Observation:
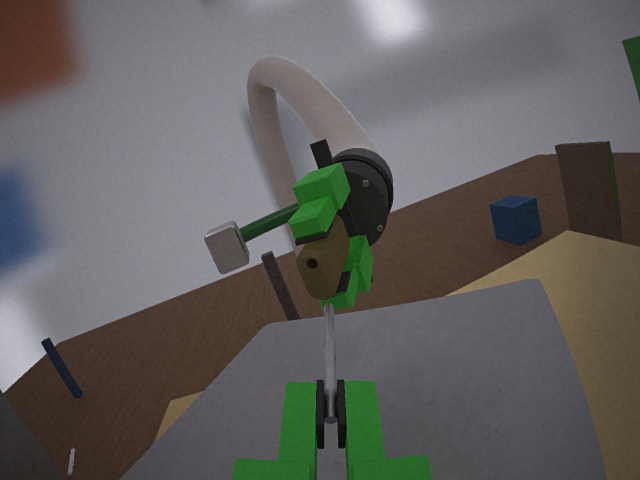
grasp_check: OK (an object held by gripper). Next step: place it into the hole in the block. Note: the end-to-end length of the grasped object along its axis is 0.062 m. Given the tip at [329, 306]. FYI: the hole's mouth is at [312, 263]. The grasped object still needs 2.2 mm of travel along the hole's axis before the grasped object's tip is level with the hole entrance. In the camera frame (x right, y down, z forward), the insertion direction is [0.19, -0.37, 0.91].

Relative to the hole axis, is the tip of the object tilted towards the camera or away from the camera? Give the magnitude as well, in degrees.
0°
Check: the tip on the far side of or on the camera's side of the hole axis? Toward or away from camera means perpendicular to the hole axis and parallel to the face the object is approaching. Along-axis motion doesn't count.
far side
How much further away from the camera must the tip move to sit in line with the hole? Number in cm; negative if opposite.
-1.7
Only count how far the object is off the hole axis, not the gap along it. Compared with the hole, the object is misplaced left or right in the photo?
Right
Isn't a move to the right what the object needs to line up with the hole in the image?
No
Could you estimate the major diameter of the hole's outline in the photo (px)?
12
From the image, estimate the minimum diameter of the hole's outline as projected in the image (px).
10
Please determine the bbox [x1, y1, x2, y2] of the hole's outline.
[306, 258, 317, 269]
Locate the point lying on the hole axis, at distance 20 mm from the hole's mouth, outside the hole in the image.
[301, 285]
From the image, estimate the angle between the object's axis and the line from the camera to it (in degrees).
37
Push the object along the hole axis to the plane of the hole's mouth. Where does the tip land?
[329, 304]
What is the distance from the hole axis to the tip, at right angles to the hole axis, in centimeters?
2.2
